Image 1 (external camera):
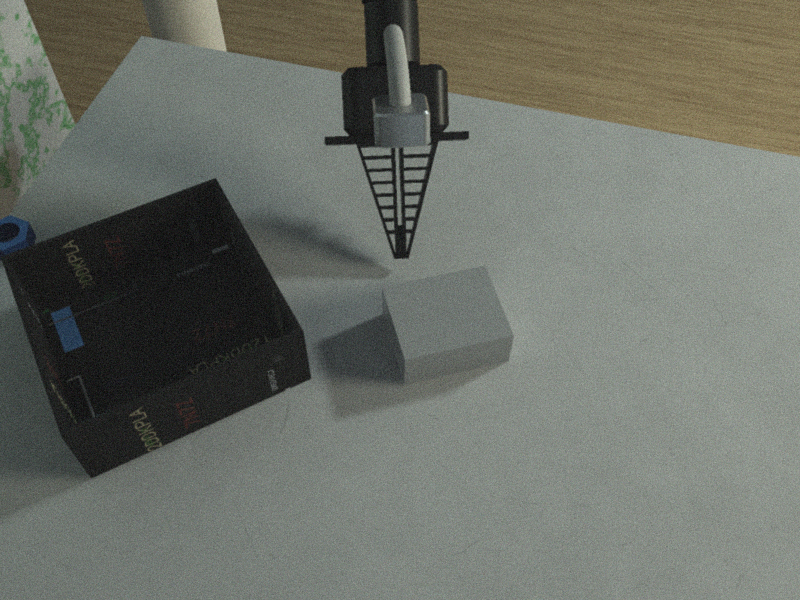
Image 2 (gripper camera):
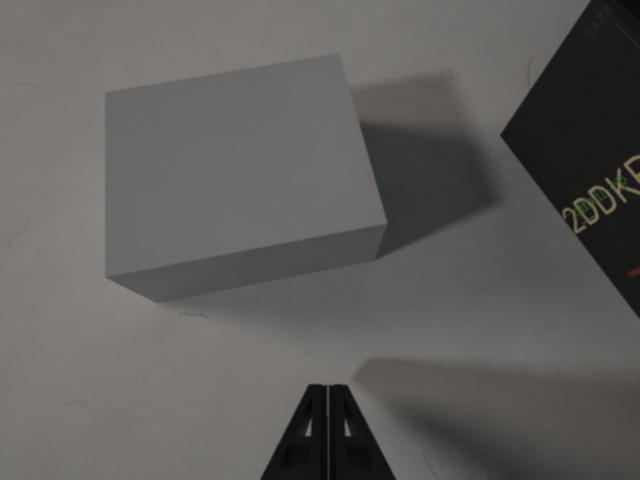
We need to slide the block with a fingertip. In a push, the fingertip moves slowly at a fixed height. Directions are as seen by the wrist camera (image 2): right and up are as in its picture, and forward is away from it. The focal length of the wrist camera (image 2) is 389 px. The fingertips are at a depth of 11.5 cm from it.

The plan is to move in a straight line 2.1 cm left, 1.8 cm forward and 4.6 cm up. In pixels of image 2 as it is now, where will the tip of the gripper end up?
(266, 237)

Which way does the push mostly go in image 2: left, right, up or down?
up

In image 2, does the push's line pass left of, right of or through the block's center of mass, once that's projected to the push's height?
Through it

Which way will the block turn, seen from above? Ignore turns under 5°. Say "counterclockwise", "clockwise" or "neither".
neither
